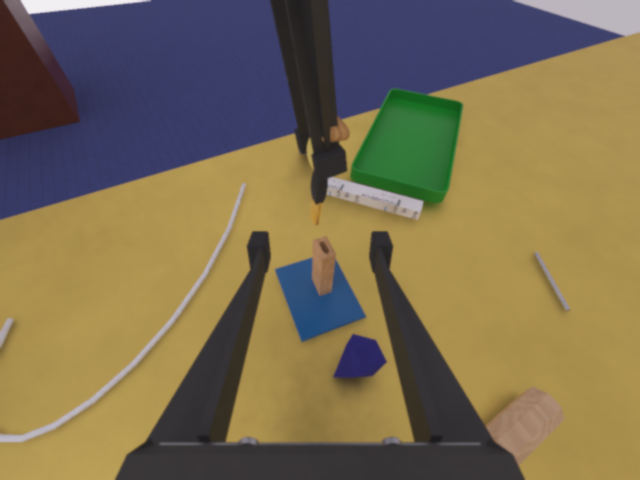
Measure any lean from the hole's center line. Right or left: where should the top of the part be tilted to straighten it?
left
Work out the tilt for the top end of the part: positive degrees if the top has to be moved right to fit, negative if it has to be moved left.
-4°
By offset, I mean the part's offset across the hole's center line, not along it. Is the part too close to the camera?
No.
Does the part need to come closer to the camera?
Yes.
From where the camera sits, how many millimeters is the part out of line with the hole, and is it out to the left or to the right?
8 mm, to the left
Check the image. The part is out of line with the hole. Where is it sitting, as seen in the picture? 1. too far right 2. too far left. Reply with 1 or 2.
2
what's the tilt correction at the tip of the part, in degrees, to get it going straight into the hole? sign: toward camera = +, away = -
-6°
